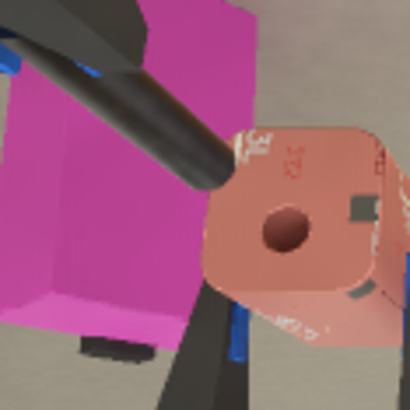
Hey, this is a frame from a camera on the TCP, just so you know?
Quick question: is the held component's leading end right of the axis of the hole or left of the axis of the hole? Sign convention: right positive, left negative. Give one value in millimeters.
+2
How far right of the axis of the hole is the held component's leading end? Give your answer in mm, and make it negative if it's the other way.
+2
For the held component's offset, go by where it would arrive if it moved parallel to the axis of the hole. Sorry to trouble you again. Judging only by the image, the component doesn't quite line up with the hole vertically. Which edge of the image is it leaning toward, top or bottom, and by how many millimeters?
Bottom, 2 mm
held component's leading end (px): (208, 165)
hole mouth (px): (285, 229)
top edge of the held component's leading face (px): (212, 140)
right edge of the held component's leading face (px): (236, 165)
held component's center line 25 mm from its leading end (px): (110, 84)
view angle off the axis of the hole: 27.2°
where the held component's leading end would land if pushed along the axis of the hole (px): (297, 239)
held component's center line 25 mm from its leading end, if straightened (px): (110, 84)
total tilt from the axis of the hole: 0.1°
